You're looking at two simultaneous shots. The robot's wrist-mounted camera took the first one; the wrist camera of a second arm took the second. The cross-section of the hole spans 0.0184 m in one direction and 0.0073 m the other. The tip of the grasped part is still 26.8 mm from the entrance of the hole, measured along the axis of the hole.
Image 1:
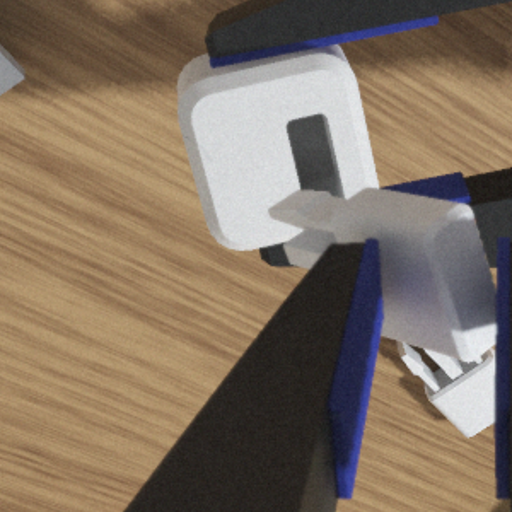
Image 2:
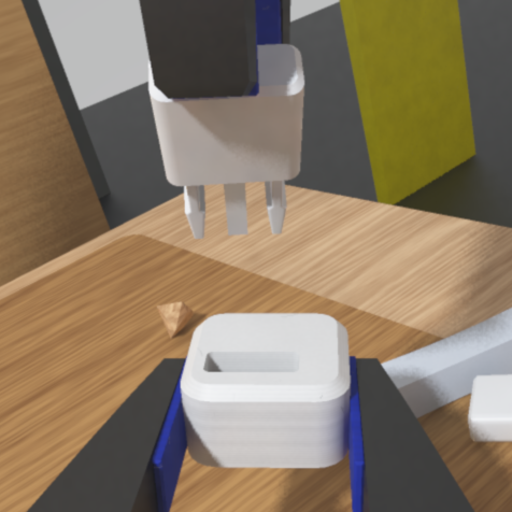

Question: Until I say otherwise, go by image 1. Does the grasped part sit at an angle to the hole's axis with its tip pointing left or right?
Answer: Left
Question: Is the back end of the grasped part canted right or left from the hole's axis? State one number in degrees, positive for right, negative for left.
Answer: 33
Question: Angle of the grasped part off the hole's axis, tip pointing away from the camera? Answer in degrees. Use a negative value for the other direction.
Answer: 2
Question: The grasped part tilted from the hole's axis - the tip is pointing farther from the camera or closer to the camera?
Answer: Farther
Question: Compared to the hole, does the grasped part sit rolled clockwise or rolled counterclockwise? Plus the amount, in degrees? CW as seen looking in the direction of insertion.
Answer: Counterclockwise, 7°
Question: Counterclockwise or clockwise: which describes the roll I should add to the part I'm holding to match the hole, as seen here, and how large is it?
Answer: Clockwise, 7°.
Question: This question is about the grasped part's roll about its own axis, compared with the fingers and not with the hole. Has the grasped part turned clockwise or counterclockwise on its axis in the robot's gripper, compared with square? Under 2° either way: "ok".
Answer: Counterclockwise
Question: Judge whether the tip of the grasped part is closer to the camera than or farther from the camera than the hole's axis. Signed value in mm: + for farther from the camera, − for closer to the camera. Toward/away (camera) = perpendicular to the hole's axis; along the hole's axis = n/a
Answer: 2
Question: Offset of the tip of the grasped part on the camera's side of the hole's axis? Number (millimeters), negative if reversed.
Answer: -2
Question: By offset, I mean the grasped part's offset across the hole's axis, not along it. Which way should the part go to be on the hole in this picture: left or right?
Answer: right
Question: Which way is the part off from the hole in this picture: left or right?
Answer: left
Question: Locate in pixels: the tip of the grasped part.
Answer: [300, 243]
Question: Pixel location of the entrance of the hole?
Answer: [316, 165]
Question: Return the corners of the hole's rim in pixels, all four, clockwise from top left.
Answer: [284, 121], [326, 111], [347, 208], [307, 217]
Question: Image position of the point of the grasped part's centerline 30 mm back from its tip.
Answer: [430, 275]
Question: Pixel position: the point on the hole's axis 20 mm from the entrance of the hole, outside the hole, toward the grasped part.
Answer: [330, 207]
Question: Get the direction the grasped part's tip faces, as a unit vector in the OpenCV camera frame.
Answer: [-0.68, -0.14, 0.72]
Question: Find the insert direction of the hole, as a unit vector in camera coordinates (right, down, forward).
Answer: [-0.19, -0.38, 0.90]
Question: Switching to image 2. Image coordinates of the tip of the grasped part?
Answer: [237, 221]
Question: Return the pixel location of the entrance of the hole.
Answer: [252, 361]
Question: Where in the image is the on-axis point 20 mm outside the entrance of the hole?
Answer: [247, 269]
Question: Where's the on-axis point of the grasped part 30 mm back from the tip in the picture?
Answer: [228, 107]
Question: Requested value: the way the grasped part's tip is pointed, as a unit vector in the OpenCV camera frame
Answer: [-0.02, 0.42, 0.91]
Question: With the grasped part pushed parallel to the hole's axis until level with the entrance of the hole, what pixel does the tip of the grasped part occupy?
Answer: [244, 345]
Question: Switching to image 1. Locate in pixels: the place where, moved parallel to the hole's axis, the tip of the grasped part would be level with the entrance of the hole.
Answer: [285, 183]
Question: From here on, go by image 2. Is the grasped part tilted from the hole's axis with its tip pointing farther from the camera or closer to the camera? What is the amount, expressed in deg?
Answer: Farther, 33°
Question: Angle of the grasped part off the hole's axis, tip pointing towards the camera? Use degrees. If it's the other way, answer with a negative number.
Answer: -33
